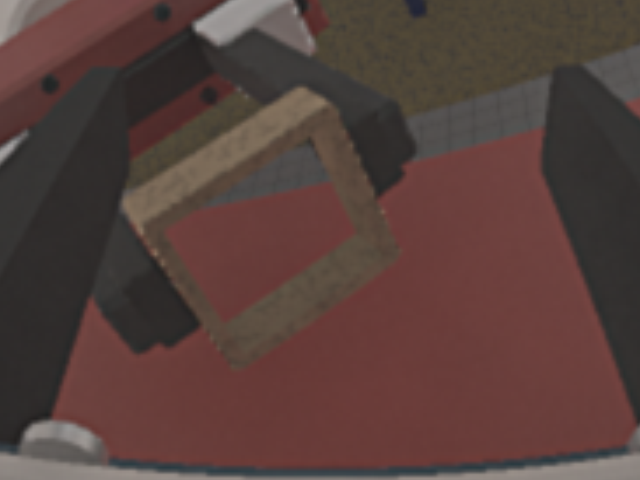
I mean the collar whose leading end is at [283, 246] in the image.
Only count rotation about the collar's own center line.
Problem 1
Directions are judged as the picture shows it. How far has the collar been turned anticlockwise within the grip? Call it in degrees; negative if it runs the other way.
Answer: -2
